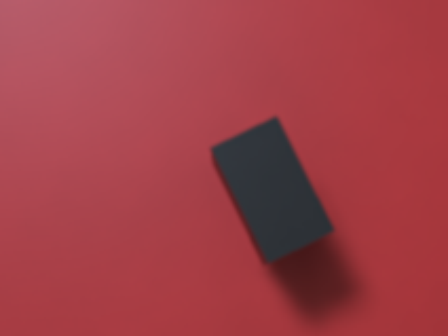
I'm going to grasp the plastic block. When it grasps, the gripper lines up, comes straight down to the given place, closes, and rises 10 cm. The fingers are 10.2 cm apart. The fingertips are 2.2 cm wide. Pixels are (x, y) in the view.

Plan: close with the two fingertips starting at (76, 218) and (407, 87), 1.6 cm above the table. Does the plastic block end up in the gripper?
Yes
